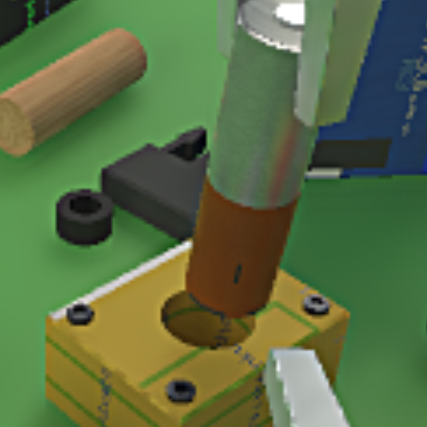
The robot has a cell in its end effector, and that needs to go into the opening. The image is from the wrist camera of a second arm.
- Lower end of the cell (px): (227, 287)
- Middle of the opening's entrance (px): (208, 317)
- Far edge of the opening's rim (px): (211, 288)
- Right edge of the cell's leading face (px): (270, 295)
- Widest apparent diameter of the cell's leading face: 88 px
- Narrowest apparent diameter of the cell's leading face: 61 px
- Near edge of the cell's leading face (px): (223, 318)
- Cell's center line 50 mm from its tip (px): (275, 92)
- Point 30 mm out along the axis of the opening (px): (220, 205)
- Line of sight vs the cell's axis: 46°
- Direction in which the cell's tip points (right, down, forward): [-0.06, 0.71, 0.70]
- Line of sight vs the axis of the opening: 50°
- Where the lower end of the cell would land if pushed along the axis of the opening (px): (222, 329)
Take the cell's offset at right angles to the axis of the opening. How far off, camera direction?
3.6 mm too close to the camera.
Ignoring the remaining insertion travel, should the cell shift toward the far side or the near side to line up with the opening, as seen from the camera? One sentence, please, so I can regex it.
It should shift toward the far side.
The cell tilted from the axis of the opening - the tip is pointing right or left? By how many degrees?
Left, 5°
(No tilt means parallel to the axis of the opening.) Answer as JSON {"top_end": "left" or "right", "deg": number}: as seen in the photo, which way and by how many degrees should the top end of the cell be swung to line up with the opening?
{"top_end": "left", "deg": 5}
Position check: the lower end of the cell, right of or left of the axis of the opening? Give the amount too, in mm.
Right, 3.4 mm
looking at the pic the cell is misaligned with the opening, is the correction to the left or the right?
to the left
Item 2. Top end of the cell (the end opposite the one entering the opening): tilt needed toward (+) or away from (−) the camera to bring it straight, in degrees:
-6°
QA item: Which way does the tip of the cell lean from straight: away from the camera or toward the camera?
The tip leans 6° away from the camera.
